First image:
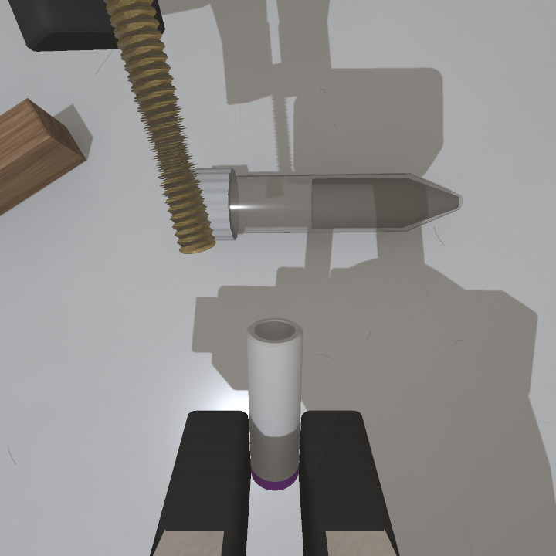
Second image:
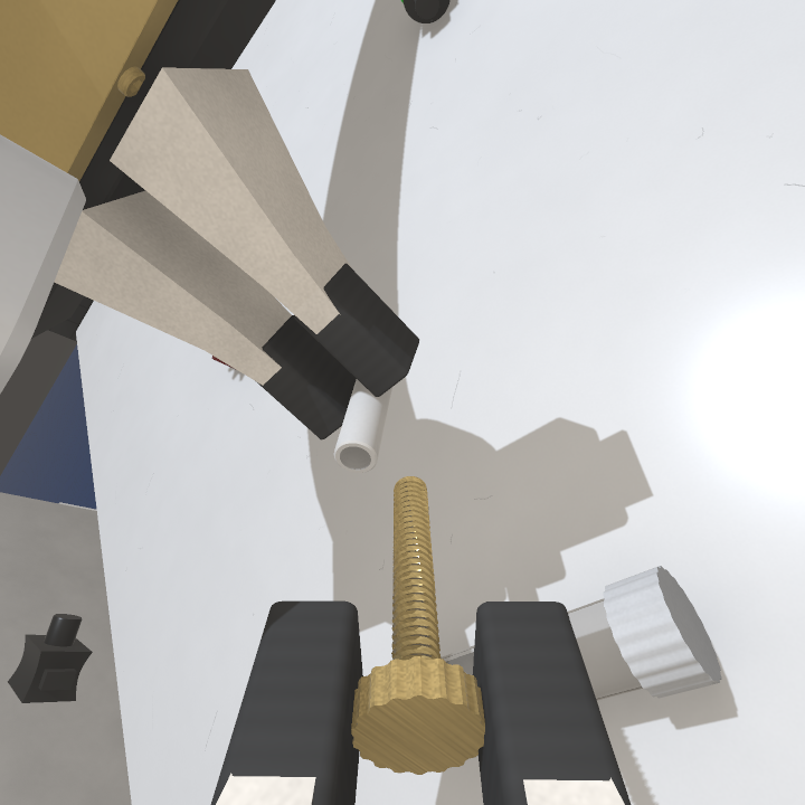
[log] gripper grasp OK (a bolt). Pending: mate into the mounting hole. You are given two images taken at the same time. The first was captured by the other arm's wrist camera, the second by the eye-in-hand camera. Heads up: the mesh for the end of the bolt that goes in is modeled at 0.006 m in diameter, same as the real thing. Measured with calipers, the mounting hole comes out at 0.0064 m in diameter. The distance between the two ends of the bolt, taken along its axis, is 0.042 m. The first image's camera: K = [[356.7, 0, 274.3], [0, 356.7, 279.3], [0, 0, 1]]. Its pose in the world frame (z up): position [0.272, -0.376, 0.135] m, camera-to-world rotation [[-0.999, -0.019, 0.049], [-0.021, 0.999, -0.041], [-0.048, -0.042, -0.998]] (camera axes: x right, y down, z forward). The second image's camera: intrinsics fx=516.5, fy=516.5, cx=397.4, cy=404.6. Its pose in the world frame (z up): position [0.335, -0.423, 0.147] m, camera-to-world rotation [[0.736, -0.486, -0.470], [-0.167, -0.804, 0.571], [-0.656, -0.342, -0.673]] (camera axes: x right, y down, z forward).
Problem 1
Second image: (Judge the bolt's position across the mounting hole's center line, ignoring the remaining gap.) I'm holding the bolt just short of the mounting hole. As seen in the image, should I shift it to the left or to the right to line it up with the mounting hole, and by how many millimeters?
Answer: To the left, 11 mm
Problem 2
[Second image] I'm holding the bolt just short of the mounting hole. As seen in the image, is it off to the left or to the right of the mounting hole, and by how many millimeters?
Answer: To the right, 11 mm
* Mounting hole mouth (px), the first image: (274, 329)
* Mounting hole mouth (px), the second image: (355, 458)
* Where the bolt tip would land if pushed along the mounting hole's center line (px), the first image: (203, 314)
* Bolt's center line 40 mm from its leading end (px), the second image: (418, 719)
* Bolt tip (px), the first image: (198, 248)
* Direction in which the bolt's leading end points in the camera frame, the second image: [0.00, -0.48, 0.88]
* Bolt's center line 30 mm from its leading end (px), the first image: (135, 25)
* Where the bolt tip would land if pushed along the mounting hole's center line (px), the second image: (415, 444)
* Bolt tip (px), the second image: (410, 488)
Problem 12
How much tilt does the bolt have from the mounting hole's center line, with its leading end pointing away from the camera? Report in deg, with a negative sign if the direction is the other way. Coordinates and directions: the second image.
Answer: 10
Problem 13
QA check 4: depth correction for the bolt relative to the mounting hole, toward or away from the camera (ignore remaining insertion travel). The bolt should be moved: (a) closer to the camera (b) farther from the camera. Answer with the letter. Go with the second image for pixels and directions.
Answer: b
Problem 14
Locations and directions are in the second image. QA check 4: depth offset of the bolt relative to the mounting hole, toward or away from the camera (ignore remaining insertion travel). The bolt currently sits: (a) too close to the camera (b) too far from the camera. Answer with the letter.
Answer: a
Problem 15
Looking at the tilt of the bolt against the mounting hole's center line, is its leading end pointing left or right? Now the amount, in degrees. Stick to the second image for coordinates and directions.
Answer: Left, 5 degrees
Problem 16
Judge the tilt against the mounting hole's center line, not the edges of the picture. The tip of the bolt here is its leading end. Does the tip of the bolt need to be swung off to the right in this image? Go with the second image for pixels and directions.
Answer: Yes.
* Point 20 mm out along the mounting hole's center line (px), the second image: (334, 538)
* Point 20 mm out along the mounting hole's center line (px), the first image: (274, 200)
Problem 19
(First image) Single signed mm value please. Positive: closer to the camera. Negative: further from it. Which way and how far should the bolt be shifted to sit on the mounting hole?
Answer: 6
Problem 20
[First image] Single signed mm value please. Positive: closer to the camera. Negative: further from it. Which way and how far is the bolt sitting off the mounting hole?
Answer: -6
